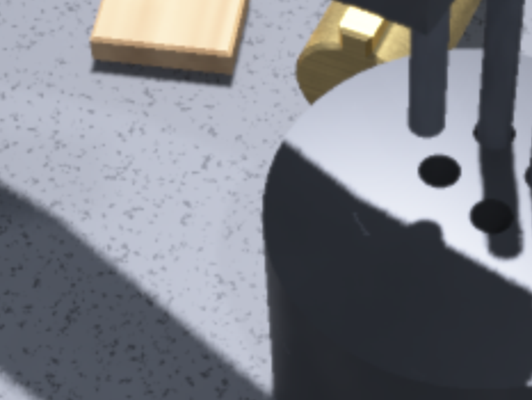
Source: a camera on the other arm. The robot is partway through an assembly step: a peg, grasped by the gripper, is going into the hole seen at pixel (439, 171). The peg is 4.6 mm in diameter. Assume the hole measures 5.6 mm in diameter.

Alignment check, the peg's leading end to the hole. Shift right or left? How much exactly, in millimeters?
1.9 mm right

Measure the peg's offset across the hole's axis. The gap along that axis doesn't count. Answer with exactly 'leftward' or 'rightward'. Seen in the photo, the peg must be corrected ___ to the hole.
rightward

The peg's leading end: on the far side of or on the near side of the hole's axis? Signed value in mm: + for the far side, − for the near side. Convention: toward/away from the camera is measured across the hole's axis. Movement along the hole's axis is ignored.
-3.2

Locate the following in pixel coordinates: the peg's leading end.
(426, 123)

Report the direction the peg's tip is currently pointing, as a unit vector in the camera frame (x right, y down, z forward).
[-0.04, 0.57, 0.82]

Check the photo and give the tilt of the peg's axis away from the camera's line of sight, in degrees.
41

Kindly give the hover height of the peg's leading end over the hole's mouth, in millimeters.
12.9

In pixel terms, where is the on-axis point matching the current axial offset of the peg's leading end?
(442, 104)

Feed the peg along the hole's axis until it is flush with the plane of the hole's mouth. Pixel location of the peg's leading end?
(423, 189)
